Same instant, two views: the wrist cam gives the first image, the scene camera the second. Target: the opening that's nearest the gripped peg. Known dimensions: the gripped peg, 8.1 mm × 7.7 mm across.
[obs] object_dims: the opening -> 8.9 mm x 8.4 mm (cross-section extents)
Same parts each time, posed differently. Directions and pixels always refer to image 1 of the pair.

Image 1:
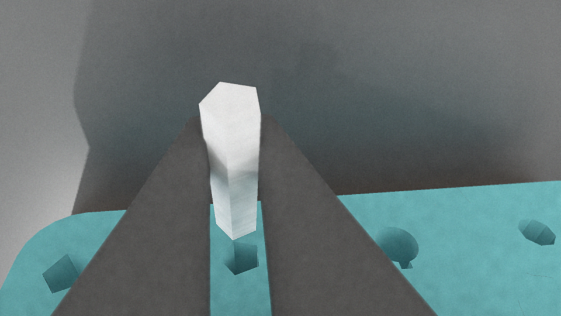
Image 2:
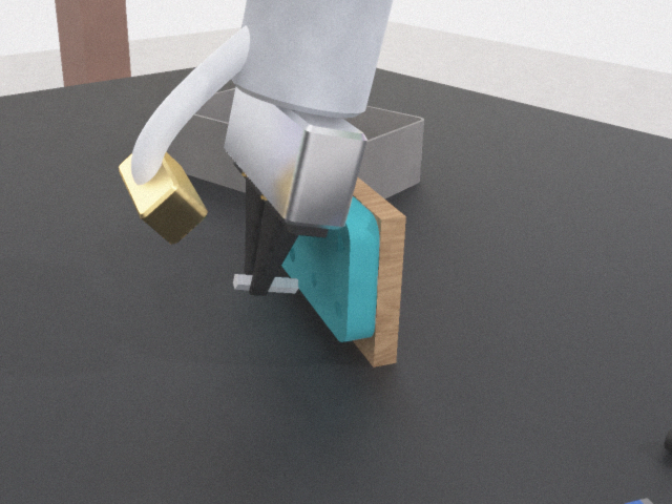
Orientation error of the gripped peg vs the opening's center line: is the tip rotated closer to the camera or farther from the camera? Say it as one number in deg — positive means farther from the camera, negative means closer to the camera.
+13

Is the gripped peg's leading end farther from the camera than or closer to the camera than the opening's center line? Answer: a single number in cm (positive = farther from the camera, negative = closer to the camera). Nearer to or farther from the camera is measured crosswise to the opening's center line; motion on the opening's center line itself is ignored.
+0.16

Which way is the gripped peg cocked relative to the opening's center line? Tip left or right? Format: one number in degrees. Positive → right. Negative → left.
0

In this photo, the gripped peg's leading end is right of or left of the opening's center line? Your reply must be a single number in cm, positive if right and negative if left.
-0.03

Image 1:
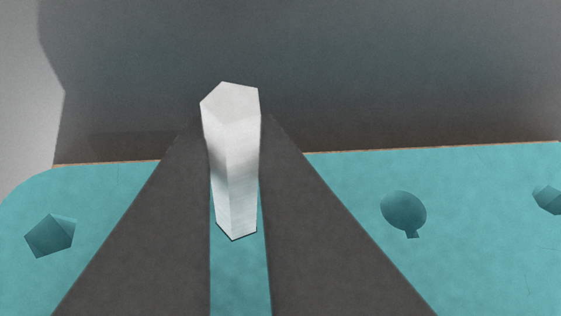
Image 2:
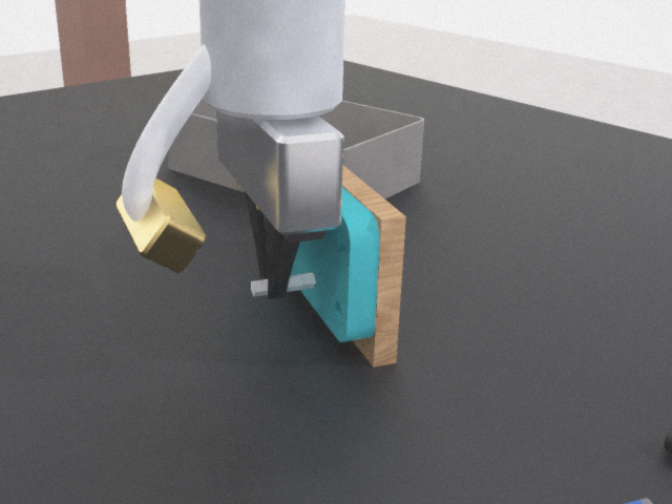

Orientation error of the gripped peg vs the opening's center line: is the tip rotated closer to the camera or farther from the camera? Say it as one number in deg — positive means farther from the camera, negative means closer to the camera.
0

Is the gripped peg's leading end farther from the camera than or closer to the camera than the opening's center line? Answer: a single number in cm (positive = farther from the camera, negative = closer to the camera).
0.00

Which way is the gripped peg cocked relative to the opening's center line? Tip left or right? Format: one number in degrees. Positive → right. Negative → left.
0

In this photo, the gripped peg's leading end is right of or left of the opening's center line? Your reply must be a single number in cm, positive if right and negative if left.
0.00
